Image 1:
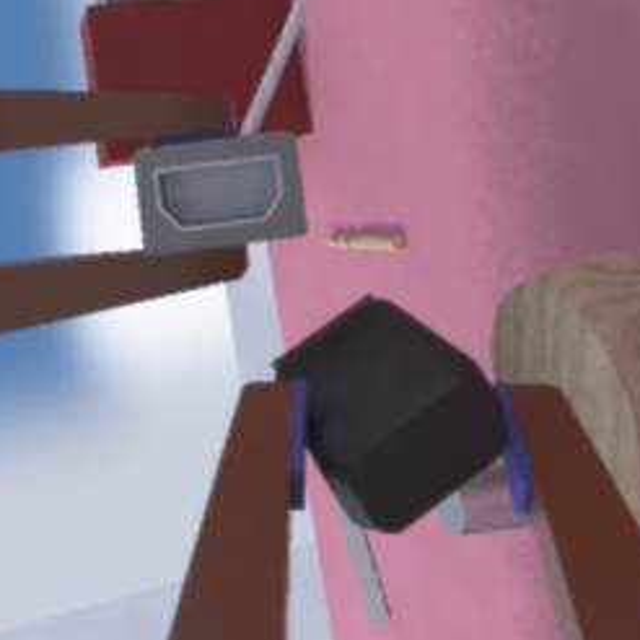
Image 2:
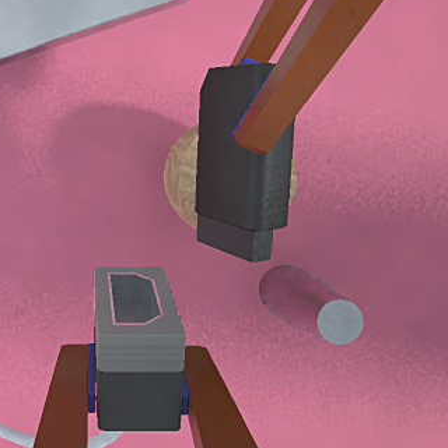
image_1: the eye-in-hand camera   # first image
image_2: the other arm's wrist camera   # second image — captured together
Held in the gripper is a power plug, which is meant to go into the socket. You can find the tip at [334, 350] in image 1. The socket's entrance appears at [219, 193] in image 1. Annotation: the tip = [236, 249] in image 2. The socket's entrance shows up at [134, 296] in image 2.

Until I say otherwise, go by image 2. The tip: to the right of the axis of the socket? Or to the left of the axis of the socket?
right
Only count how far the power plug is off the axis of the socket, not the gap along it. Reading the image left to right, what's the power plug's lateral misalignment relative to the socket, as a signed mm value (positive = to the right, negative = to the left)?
+25 mm
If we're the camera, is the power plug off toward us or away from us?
away from us
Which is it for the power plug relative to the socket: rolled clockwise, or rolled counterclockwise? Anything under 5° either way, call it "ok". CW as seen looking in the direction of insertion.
counterclockwise
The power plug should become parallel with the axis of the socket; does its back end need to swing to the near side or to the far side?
near side
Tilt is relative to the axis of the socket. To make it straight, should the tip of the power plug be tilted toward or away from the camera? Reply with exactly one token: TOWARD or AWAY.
AWAY
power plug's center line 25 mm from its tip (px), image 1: [373, 394]
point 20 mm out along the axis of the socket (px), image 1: [213, 204]
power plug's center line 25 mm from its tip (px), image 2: [241, 160]
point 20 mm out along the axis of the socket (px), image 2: [135, 223]
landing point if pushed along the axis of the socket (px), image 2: [235, 262]
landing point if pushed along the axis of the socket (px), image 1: [333, 345]
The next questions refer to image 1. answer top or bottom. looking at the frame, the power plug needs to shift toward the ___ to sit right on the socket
top
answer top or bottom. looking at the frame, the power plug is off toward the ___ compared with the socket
bottom
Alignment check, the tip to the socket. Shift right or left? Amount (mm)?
21 mm left
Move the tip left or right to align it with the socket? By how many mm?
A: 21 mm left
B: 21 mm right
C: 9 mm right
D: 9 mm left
A
